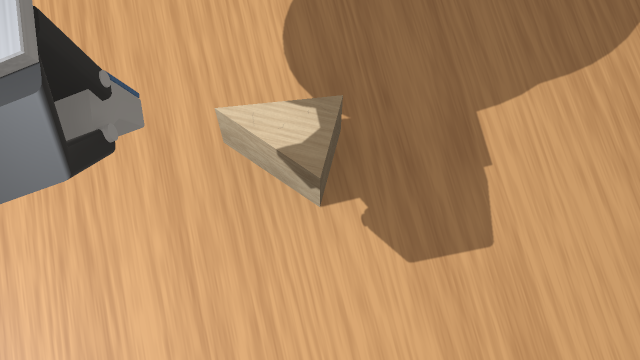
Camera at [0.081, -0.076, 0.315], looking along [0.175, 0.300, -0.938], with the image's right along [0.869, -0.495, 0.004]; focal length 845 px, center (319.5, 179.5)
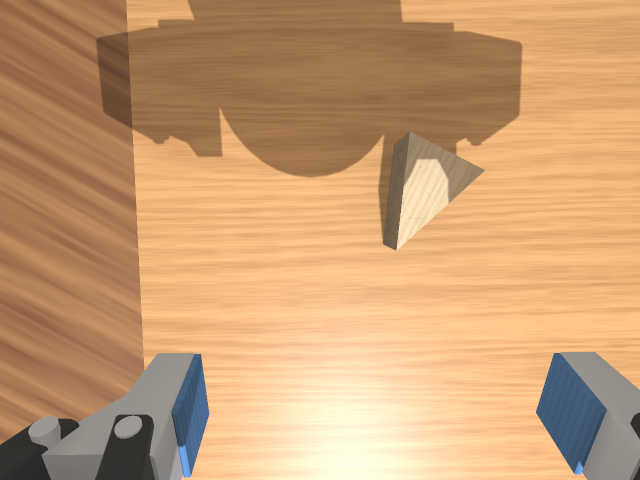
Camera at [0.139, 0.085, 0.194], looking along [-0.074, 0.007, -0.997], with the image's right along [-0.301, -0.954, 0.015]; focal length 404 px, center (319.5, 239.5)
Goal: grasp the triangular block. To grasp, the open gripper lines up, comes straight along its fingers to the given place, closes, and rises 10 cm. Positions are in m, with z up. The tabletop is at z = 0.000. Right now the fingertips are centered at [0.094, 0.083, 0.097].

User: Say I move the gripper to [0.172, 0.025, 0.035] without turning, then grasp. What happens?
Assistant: The fingers miss it, and close on air.
